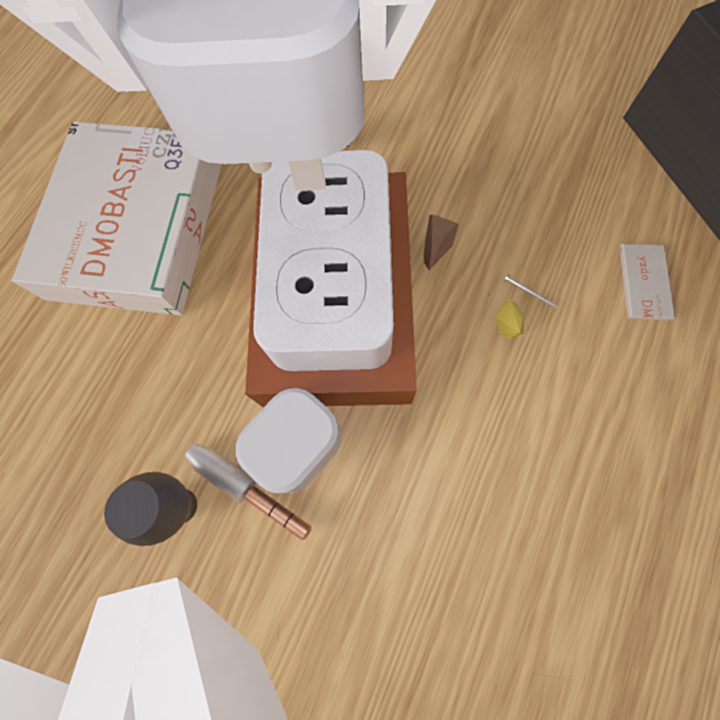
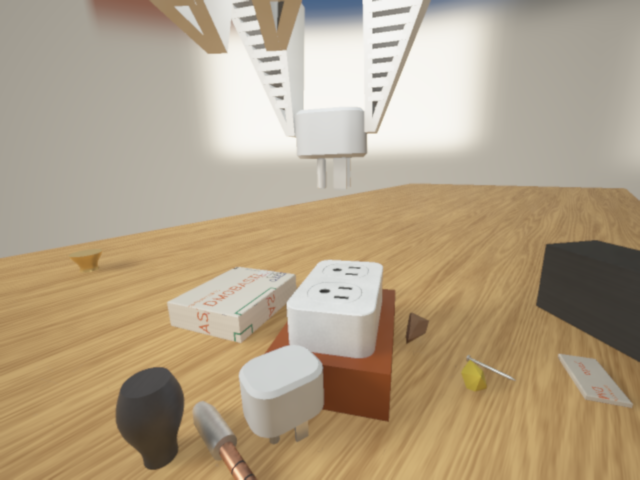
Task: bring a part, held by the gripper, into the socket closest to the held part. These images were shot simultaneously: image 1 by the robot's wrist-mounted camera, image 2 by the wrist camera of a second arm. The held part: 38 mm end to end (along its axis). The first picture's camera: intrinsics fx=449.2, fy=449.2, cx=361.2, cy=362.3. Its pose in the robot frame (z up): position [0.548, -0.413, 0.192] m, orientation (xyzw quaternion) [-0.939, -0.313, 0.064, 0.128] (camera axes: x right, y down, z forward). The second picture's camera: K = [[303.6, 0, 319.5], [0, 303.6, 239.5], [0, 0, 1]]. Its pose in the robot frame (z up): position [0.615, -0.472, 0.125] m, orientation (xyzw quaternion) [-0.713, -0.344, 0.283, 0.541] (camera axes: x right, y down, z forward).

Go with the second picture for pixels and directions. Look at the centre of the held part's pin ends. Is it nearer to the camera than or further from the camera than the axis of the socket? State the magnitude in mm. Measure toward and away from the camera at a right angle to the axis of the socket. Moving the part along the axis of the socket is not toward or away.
0.0 mm

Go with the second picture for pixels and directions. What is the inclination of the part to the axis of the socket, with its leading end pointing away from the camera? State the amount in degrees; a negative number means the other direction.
0
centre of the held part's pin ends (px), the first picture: [288, 164]
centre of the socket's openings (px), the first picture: [321, 284]
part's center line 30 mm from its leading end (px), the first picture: [250, 28]
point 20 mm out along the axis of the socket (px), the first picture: [312, 255]
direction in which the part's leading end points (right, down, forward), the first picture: [0.04, 0.28, 0.96]
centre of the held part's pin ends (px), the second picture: [333, 188]
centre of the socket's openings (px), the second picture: [334, 291]
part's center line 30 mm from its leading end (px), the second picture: [331, 127]
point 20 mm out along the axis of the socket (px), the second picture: [333, 258]
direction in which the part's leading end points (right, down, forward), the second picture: [0.03, 0.97, 0.25]
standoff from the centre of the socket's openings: 59.1 mm
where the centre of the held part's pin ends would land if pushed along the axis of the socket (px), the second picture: [335, 291]
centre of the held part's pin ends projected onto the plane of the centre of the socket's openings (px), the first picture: [322, 284]

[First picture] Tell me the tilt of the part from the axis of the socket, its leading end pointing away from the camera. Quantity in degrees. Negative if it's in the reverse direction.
0

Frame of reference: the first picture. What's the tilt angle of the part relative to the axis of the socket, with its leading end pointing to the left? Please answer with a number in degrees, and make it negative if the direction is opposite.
0
